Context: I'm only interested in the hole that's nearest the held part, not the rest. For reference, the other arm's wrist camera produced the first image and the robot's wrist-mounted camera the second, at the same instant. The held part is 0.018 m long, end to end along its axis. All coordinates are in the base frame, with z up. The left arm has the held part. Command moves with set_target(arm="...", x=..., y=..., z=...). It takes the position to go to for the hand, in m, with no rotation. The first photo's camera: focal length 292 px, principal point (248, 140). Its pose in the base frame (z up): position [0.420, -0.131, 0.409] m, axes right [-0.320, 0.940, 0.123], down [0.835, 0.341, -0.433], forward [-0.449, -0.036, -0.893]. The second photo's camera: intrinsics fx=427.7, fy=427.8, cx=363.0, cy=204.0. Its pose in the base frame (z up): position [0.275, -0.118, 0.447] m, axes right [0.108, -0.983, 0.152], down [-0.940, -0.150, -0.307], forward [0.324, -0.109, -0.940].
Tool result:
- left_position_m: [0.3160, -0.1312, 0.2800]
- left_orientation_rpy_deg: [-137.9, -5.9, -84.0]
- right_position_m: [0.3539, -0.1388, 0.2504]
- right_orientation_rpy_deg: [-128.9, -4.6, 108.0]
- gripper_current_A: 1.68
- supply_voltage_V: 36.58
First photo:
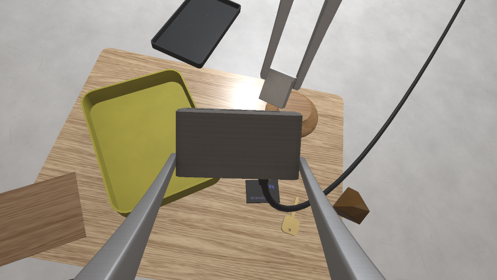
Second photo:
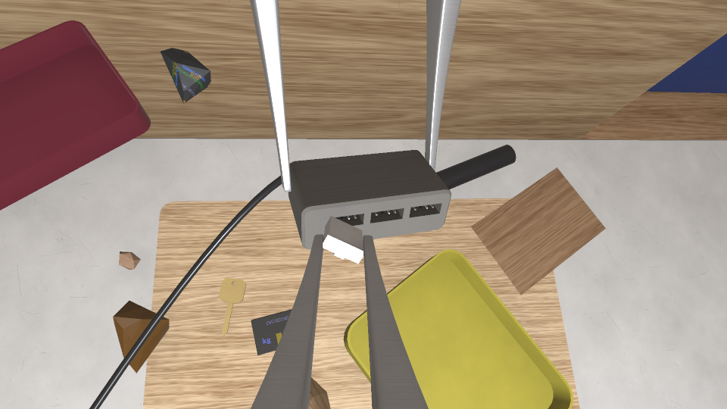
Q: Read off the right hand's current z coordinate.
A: 0.2504

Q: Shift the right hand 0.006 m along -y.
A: set_target(arm="right", x=0.3539, y=-0.1448, z=0.2504)

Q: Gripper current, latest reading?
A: 1.68 A
